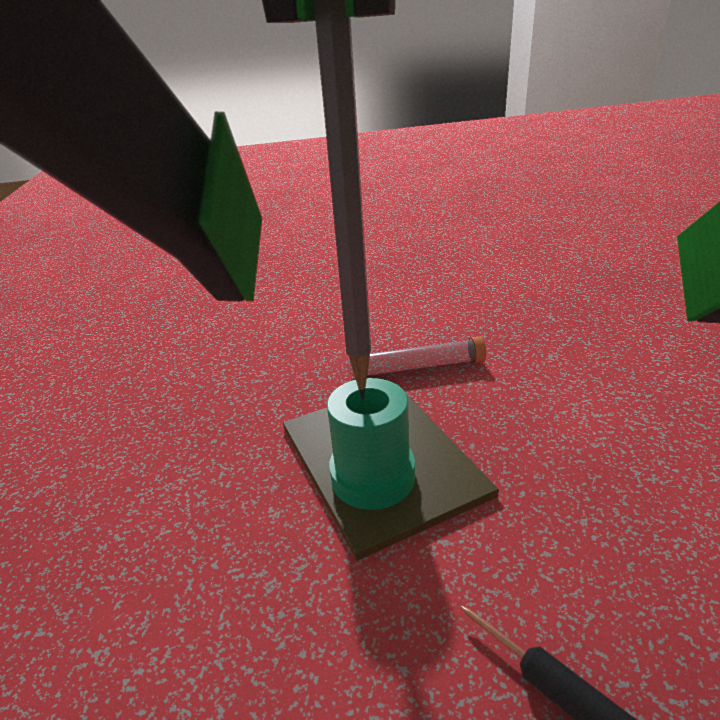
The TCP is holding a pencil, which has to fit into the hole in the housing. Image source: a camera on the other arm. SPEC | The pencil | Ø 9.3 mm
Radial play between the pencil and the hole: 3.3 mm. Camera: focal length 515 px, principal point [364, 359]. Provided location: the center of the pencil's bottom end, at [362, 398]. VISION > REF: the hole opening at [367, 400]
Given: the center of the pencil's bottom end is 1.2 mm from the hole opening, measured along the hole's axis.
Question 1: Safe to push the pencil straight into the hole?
Yes. It's lined up and straight, so slide it straight in.
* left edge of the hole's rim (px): [345, 402]
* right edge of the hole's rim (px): [389, 399]
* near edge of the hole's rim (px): [368, 414]
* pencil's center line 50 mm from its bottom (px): [352, 267]
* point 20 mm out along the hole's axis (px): [363, 353]
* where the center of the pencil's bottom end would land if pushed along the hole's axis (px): [362, 401]
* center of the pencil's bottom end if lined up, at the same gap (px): [367, 398]
